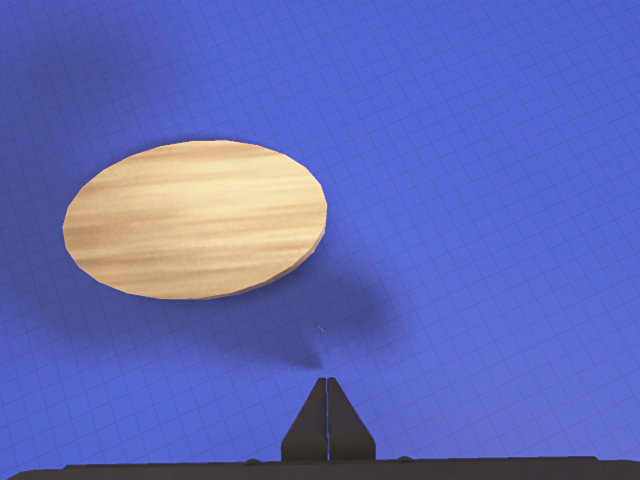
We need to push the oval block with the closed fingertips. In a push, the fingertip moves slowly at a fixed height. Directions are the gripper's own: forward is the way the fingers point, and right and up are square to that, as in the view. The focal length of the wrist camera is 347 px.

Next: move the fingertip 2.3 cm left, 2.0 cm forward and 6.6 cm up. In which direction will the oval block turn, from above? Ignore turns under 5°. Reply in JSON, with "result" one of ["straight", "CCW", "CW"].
{"result": "CCW"}

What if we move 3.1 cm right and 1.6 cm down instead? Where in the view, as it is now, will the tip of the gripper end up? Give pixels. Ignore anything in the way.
(404, 418)

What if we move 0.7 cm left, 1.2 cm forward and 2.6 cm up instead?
(308, 308)
